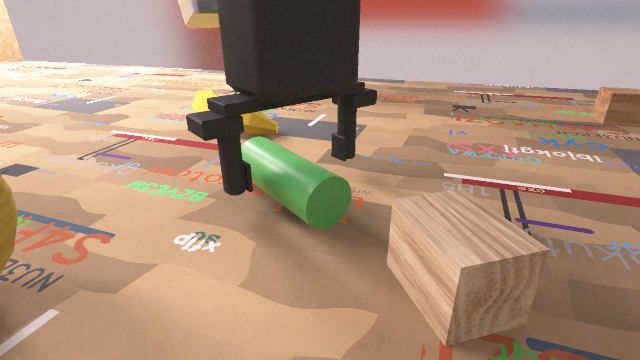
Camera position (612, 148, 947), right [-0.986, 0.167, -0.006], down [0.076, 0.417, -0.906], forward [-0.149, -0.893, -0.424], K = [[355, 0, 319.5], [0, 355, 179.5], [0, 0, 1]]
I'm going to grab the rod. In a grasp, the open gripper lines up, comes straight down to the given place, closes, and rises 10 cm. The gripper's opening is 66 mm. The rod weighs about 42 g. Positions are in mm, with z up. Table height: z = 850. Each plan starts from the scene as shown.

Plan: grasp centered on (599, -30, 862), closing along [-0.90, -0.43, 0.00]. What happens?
It's held firmly, and lifts cleanly.

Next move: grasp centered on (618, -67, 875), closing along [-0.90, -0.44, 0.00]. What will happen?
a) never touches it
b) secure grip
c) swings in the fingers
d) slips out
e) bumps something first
d
